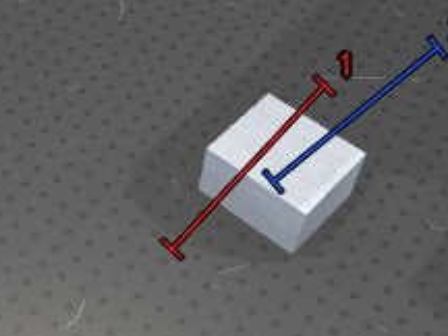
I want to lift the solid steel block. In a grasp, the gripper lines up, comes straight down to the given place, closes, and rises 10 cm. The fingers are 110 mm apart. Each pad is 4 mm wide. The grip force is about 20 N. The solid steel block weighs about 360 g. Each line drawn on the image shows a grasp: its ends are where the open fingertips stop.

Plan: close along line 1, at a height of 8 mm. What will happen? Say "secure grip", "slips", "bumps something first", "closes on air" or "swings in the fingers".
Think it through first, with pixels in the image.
Open fingertips: (172, 248) and (324, 85)
Way in: clear.
The fingers overlap it by 18 mm from their tips.
Width at the pads: 39 mm
Once gripped, the pads press on it head-on.
Weight: about 360 g
Center of mass: (279, 171), 12 mm horizontally from the middle of where it's gripped
The pads can hold that.
Answer: secure grip
